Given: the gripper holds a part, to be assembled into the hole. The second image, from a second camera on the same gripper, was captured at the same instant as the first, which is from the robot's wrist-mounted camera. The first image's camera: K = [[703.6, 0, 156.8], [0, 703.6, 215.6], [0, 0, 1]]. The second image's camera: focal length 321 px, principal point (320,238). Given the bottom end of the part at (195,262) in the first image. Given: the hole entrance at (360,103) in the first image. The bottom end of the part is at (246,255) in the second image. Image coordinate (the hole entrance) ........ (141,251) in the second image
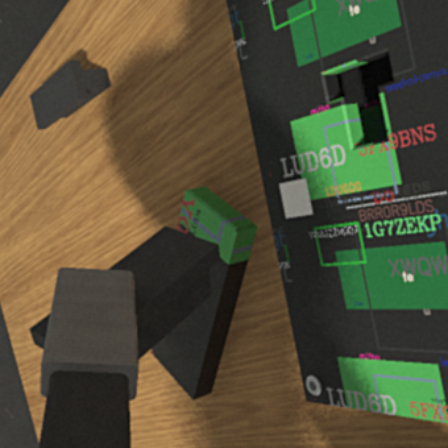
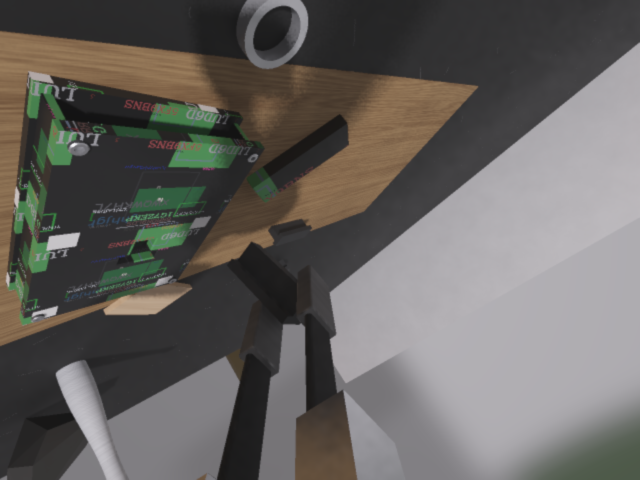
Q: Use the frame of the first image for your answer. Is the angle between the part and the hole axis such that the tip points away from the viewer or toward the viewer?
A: Away
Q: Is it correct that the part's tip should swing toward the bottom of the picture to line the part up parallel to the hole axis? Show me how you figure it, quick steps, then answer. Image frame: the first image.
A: Tip at (195,262)
20 mm back along its center line: (142,307)
If it were straight, that would be at (128,279)
The difference has a component of 29.5 px toward the bottom of the picture
At about 4.26 px/mm, that's 29.5 / 4.26 = 6.9 mm
Its back end leans asin(6.9 / 20) = 20° that way, so its tip points toward the top of the picture
Answer: Yes
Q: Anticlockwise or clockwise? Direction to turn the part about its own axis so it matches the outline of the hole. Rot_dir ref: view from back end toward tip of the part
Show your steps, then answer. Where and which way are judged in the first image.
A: Across its tip, its midline runs from (170,253) to (222,272)
Matched to the hole, that would run from (174,265) to (218,259)
So it's rolled about 25° clockwise
Answer: Anticlockwise
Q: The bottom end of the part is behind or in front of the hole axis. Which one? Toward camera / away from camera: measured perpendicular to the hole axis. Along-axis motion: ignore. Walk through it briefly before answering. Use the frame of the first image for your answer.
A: The first image: tip at (195,262), hole at (360,103)
The second image: tip at (246,255), hole at (141,251)
Let g be the gap along the axis, d the offset away from the first image's camera, and s the offset downward in the first image
s ≈ 30.5 mm
In the first image it looks 42.3 mm out along the axis: 0.63 g + 0.77 d - 0.11 s = 42.3
In the second image it looks 43.3 mm across the axis (right is positive): 0.88 d + 0.47 s = 43.3
Solving: g = 32.2 mm, d = 32.9 mm
Answer: Behind
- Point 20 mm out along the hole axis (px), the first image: (301,110)
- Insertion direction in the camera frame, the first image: [0.81, -0.16, 0.56]
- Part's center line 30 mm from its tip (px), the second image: (281,290)
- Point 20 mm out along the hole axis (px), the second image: (157,282)
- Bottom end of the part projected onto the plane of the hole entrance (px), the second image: (217,209)
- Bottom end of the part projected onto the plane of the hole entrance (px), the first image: (287,239)
